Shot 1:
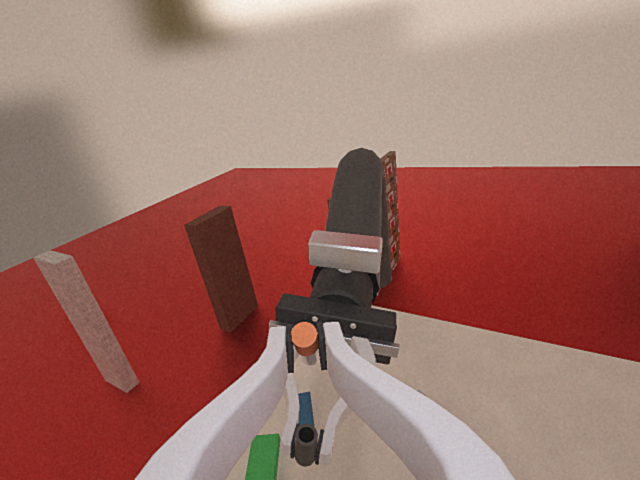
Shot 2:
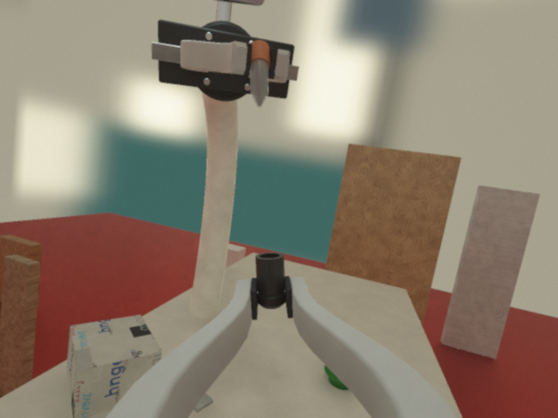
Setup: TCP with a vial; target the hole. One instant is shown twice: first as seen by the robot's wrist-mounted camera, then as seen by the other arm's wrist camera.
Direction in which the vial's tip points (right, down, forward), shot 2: [0.01, 0.94, -0.34]
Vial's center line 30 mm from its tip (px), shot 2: x=259, y=56
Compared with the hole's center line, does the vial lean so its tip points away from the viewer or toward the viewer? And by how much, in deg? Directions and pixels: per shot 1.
Away, 25 degrees
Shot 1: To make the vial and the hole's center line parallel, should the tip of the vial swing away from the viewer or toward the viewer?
Toward
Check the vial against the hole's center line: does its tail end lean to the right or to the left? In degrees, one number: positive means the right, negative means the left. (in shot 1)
-6
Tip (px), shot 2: x=259, y=106
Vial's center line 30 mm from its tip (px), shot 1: x=305, y=339
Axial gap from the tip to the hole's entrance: 70.0 mm
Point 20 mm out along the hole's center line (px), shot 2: x=267, y=213
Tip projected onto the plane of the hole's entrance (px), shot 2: x=266, y=253
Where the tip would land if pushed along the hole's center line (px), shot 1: x=307, y=444
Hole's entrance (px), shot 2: x=269, y=255
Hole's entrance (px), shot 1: x=306, y=434
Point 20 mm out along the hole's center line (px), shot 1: x=307, y=414
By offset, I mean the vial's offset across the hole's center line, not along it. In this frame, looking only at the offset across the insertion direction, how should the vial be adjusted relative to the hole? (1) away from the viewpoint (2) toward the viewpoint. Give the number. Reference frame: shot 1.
1
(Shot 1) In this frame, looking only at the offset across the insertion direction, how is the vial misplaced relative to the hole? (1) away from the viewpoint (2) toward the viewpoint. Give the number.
2
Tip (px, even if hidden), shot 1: x=311, y=360
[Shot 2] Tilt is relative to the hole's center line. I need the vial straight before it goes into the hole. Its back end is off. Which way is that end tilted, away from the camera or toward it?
Away from the camera.
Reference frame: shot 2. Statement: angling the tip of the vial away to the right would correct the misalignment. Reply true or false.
true
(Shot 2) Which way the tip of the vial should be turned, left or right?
It should be turned to the right.
